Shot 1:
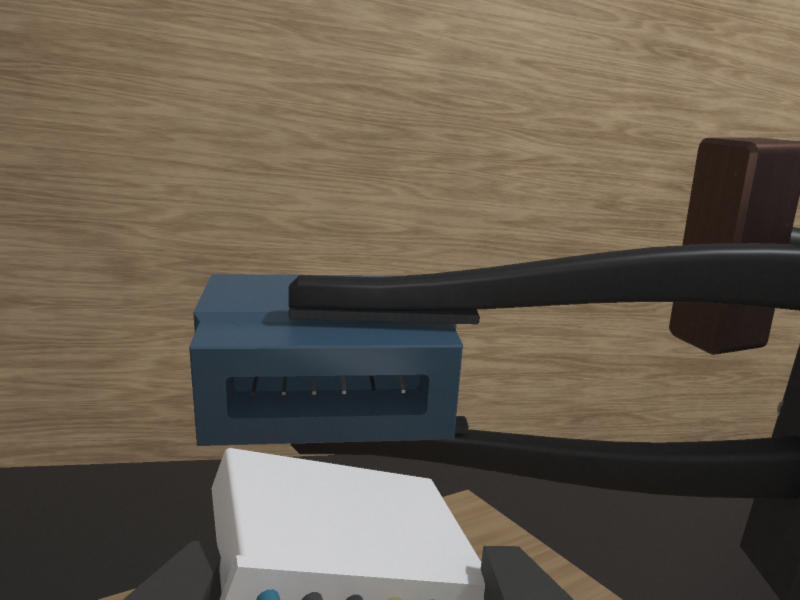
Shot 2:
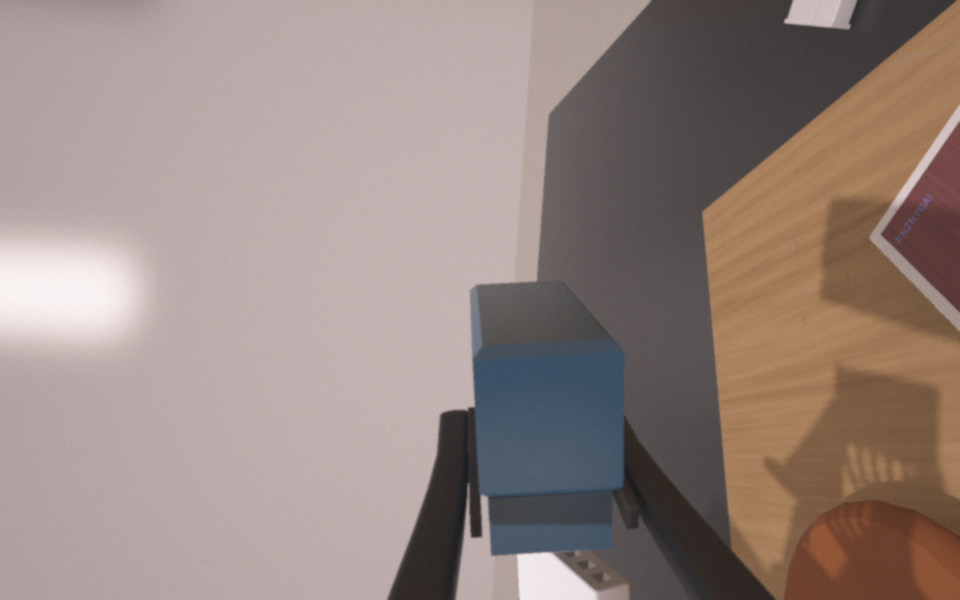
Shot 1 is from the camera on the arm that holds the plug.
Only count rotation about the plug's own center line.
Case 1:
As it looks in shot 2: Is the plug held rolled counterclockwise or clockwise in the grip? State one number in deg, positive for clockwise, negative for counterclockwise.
-19
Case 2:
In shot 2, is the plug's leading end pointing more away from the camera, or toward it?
Toward
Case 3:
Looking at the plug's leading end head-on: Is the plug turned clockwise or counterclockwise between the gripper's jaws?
Counterclockwise
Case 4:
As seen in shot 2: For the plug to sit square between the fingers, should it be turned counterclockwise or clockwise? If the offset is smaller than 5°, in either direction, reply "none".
Clockwise
